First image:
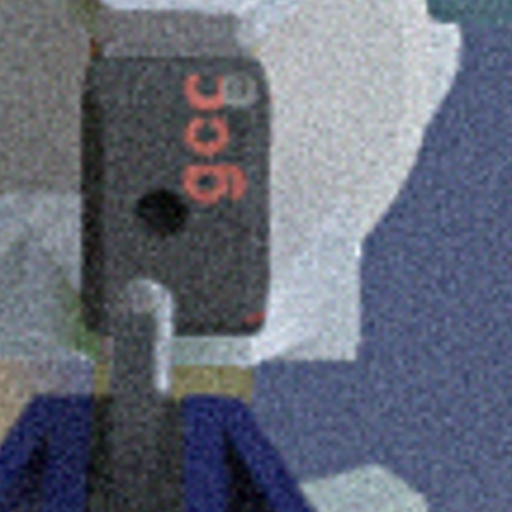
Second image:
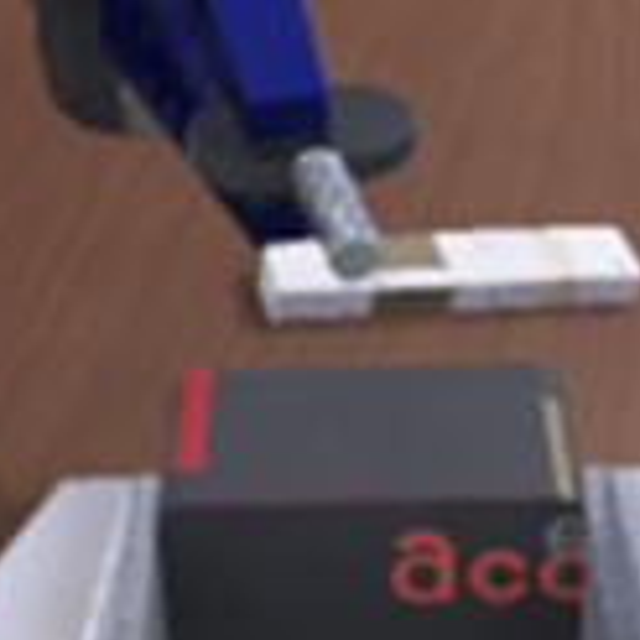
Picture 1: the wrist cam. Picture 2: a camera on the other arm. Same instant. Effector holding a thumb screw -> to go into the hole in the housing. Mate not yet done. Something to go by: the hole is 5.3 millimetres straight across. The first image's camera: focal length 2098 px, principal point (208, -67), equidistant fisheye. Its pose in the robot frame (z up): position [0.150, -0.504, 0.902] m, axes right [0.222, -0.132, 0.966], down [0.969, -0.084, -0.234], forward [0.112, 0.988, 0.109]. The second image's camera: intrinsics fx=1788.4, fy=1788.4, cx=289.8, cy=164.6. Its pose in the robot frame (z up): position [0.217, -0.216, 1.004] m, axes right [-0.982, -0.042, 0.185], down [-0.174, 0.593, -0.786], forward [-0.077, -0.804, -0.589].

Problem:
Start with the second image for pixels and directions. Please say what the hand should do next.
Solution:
Tilt the thumb screw's back end 12° right, pivoting on its tip. Move the thumb screw 0.7 mm right and 1.4 mm closer to the camera. Then slide it straight in.
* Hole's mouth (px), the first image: (161, 213)
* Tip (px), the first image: (143, 306)
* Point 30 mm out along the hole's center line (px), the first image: (160, 300)
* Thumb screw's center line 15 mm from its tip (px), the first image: (139, 399)
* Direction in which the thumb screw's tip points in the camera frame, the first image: [-0.01, -0.32, 0.95]
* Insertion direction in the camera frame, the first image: [-0.02, -0.11, 0.99]
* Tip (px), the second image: (355, 260)
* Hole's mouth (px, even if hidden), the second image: (369, 467)
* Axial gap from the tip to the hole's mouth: 29.3 mm
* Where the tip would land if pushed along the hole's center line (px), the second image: (360, 483)
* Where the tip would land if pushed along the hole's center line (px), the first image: (146, 220)
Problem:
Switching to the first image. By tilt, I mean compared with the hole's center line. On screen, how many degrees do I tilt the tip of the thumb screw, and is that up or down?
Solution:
12°, down
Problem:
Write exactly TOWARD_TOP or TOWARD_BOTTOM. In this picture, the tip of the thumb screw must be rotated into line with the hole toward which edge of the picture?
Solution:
TOWARD_BOTTOM
